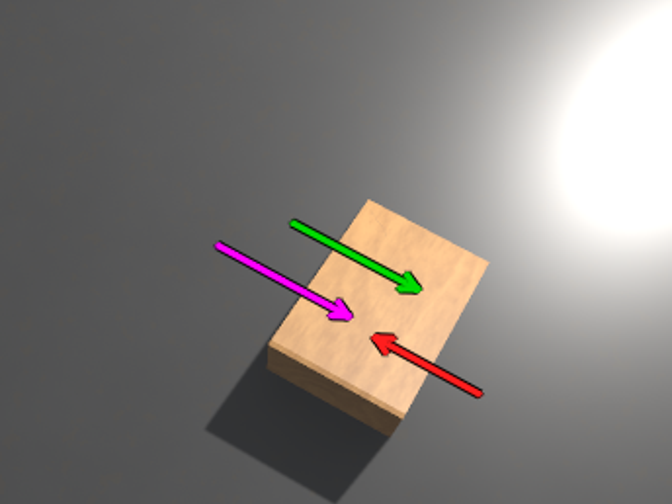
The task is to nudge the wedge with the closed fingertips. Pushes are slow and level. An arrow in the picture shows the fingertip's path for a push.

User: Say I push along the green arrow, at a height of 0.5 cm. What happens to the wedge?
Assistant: It slides, and turns clockwise by about 45° (seen from above).
